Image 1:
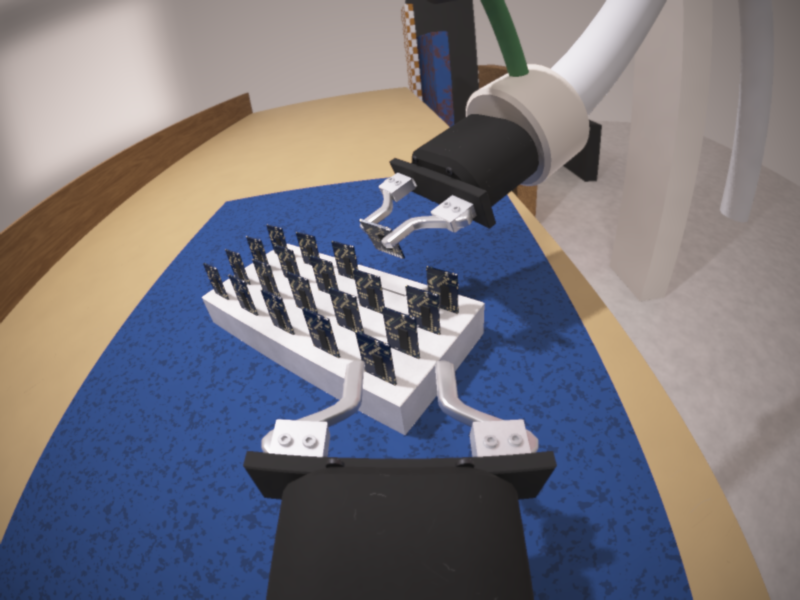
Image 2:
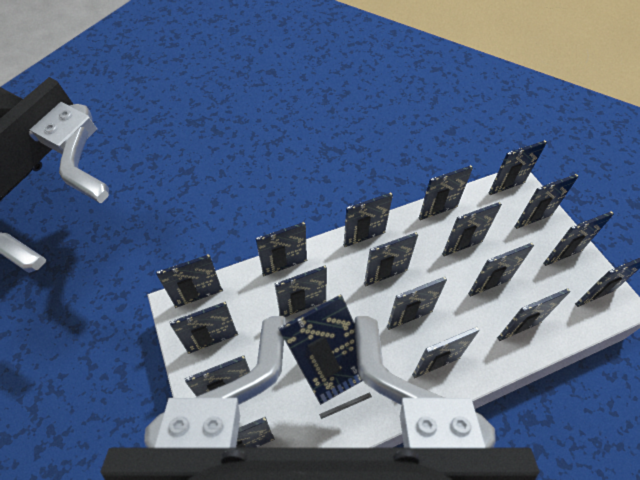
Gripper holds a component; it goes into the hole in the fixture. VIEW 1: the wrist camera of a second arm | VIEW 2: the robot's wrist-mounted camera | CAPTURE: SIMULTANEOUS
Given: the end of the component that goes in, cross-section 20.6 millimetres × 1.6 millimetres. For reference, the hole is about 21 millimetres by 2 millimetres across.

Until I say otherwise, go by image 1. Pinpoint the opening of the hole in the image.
(392, 291)
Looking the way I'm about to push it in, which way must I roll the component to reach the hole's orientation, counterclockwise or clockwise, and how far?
Clockwise, 2°.
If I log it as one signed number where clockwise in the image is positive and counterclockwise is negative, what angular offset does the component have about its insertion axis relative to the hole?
-2°
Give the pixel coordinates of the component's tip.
(390, 253)
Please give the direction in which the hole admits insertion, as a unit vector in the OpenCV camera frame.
[0.10, 0.80, 0.59]
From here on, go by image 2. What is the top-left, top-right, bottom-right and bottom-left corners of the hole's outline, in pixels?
(318, 414), (369, 392), (372, 397), (321, 419)
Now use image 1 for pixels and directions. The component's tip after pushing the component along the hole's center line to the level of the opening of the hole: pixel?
(395, 291)
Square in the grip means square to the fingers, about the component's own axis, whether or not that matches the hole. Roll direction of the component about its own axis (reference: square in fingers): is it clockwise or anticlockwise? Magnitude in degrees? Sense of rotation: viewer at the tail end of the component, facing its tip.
Anticlockwise, 20 degrees
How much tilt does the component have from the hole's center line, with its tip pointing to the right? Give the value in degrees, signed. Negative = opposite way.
11
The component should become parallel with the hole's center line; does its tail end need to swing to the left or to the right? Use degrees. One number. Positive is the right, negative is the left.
11
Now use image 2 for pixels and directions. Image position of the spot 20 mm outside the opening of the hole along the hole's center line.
(348, 390)
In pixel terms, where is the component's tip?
(347, 387)
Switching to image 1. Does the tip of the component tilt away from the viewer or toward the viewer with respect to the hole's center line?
Away
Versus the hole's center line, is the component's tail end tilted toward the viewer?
Yes
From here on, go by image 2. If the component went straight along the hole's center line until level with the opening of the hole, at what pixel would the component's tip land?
(344, 410)
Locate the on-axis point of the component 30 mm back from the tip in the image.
(315, 321)
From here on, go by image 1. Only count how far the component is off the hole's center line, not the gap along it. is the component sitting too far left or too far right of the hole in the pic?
too far right
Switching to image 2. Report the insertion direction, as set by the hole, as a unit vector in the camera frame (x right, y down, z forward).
[0.00, 0.55, 0.84]
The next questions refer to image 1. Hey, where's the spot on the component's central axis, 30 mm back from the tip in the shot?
(376, 228)
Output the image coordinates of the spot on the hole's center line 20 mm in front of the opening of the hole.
(389, 266)
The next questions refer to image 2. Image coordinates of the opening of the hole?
(345, 405)
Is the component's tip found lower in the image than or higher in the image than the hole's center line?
Lower
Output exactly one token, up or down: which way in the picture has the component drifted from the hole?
down
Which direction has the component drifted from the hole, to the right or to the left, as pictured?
It has drifted to the left.
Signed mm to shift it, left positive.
-0.7 mm
